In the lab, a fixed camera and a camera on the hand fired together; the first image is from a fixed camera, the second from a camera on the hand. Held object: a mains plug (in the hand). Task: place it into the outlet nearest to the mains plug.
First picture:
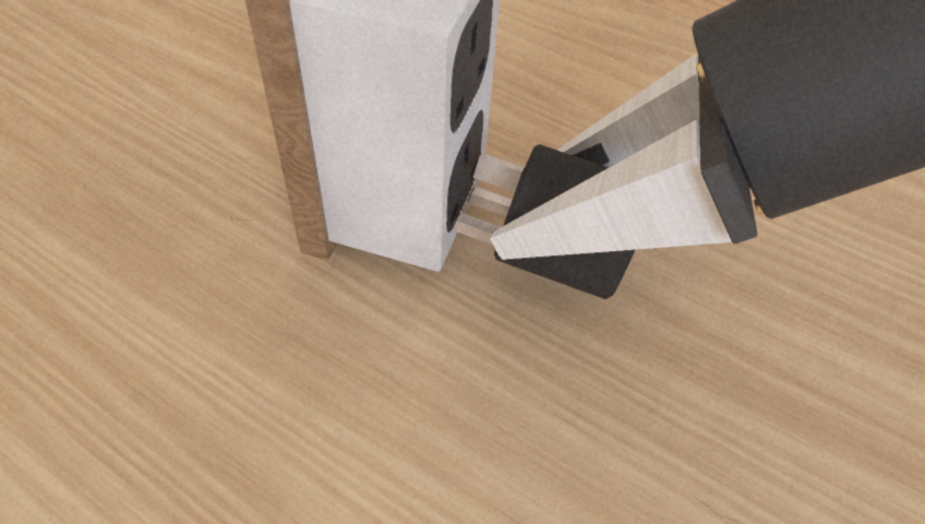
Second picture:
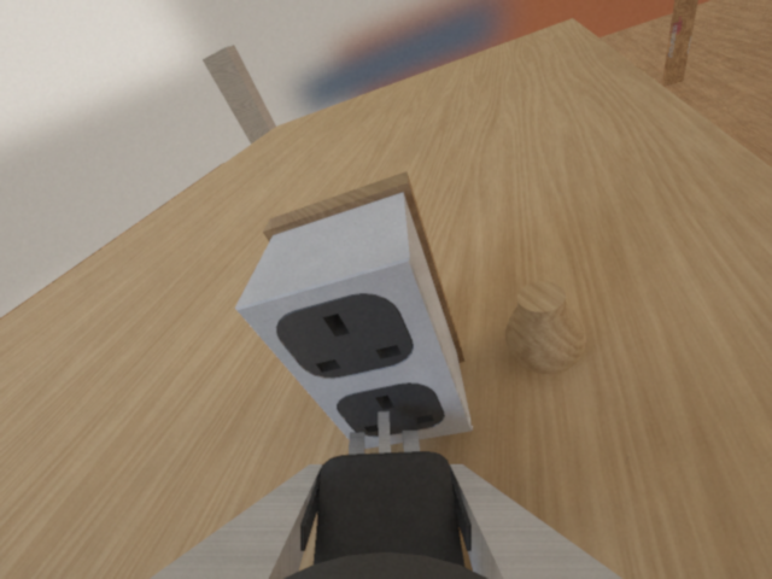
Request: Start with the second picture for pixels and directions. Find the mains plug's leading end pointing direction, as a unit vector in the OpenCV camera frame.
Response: [-0.04, -0.72, 0.70]
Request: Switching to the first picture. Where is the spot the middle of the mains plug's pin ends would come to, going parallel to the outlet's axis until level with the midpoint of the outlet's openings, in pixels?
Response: [462, 181]
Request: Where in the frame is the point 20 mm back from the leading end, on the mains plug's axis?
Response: [525, 203]
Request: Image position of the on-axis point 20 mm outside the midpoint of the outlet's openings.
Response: [521, 185]
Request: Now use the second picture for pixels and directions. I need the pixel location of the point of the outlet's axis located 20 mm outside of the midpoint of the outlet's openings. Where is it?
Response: [392, 464]
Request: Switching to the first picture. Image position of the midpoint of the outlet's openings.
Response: [465, 171]
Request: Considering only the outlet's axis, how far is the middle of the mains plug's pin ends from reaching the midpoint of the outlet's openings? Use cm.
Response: 0.31 cm
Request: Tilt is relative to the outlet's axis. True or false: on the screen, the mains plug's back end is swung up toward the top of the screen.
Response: False
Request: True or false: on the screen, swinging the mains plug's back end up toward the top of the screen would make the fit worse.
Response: False
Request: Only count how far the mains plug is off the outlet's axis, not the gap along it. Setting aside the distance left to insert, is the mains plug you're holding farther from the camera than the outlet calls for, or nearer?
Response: Nearer
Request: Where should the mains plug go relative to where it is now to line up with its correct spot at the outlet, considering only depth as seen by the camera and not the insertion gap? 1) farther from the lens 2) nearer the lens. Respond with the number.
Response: 1
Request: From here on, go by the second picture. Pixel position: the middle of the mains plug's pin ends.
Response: [383, 423]
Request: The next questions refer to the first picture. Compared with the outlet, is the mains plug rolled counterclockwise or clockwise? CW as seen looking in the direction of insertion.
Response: Clockwise
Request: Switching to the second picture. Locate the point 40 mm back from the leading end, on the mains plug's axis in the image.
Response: [388, 550]
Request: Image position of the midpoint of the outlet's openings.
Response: [391, 412]
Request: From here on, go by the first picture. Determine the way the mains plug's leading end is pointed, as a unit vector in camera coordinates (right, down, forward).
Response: [-0.94, -0.34, 0.07]
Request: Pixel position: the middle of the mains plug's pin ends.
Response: [470, 183]
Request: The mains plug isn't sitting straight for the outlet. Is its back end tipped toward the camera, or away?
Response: Away
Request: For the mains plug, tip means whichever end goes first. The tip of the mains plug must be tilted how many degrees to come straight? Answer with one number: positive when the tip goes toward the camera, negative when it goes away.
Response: -5°
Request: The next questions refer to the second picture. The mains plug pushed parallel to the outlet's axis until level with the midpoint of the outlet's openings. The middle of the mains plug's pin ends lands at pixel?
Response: [383, 415]
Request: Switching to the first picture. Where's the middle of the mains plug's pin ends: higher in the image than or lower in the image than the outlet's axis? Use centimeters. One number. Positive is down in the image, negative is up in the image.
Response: +0.36
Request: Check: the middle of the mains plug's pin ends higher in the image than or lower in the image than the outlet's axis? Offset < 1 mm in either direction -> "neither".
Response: Lower
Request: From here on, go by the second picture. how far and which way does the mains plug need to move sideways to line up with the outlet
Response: 3.2 mm right
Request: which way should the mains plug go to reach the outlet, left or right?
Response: right
